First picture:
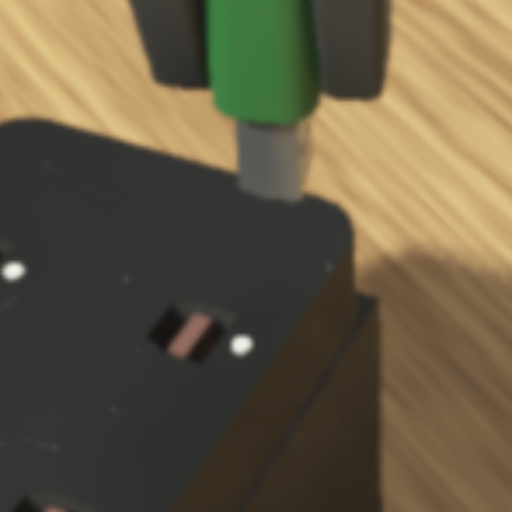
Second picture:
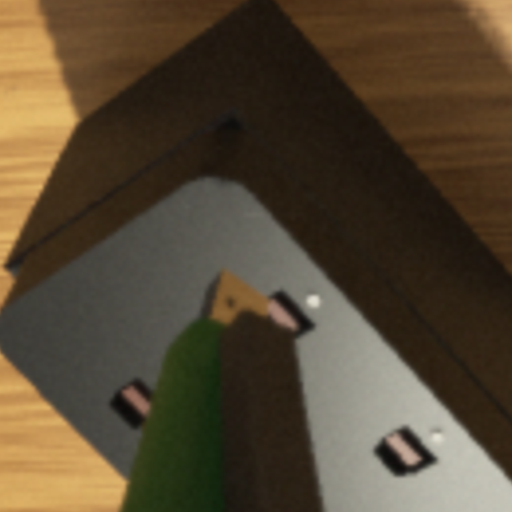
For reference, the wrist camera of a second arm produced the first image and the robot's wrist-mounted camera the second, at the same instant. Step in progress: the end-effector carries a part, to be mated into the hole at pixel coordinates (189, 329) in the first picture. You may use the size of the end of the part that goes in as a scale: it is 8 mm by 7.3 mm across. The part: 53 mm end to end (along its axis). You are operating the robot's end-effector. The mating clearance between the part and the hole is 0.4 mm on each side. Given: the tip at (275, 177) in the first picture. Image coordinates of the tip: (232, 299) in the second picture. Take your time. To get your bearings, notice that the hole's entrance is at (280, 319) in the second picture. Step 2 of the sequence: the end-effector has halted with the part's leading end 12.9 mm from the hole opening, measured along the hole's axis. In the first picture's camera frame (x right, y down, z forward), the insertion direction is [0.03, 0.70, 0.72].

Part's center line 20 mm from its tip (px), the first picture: (268, 27)
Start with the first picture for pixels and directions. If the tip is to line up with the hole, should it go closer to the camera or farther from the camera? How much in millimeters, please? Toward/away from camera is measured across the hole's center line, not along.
Closer, 10 mm
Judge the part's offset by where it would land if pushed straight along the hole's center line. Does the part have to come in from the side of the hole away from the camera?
Yes
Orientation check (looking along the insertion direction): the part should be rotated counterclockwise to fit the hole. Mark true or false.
False
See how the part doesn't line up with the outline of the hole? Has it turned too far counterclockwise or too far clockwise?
counterclockwise
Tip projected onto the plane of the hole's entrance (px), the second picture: (243, 240)
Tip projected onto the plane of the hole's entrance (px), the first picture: (281, 261)
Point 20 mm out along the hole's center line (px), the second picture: (268, 422)
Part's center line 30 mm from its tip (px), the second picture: (193, 476)
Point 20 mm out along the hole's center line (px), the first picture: (171, 196)
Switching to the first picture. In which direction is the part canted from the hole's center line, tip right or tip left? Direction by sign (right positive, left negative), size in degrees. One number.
-1
